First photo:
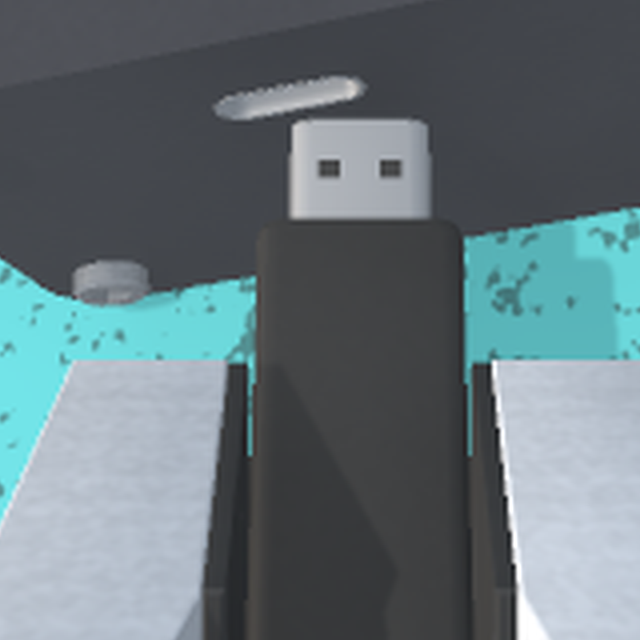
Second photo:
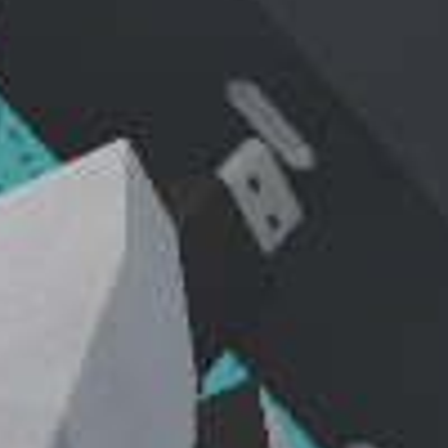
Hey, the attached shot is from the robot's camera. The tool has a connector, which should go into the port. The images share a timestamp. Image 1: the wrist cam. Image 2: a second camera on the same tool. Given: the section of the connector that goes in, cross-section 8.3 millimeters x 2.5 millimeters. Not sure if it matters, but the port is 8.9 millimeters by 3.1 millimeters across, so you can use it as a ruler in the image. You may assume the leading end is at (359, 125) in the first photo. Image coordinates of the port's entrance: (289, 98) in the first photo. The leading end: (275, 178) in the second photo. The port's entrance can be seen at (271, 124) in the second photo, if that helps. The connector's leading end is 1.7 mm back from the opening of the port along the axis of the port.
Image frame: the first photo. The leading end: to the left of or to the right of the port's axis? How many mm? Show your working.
Leading end at (359, 125), port at (289, 98)
Gap along the axis ≈ 1.7 mm
Pushed straight in, it lands at (358, 99)
Its miss has a component of 68.0 px to the right
Scale that way ≈ 16.44 px/mm
Offset = 68.0 / 16.44 = 4.1 mm
Answer: 4.1 mm right
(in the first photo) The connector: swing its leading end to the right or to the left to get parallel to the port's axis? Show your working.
Leading end at (359, 125)
20 mm back along its center line: (359, 462)
If it were straight, that would be at (385, 462)
The difference has a component of 25.0 px to the left
At about 18.02 px/mm, that's 25.0 / 18.02 = 1.4 mm
Its rear end leans asin(1.4 / 20) = 4° that way, so its leading end points to the right
Answer: left
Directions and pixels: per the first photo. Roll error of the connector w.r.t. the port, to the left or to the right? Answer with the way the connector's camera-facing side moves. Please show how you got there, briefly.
Across its leading end, its midline runs from (292, 125) to (427, 125)
Matched to the port, that would run from (296, 133) to (424, 117)
So it's rolled about 18° to the right
Answer: right
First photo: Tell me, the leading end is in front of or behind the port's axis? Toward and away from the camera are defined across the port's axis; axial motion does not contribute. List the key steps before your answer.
The first photo: leading end at (359, 125), port at (289, 98)
The second photo: leading end at (275, 178), port at (271, 124)
Let g be the gap along the axis, d the offset away from the first photo's camera, and s the offset to the right in the first photo
s ≈ 4.1 mm
In the first photo it looks 1.9 mm out along the axis: 0.92 g + 0.4 d - 0.01 s = 1.9
In the second photo it looks 3.0 mm across the axis (right is positive): -0.53 d + 0.85 s = 3.0
Solving: g = 1.7 mm, d = 0.9 mm
Answer: behind
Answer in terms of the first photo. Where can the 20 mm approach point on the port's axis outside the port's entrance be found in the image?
(308, 432)
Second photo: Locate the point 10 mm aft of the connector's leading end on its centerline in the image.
(203, 254)
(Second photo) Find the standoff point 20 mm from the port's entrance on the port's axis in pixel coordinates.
(128, 294)
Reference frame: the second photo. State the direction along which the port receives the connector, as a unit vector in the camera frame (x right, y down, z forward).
[0.59, -0.60, 0.54]
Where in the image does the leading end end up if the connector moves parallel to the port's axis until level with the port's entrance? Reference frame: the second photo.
(286, 164)
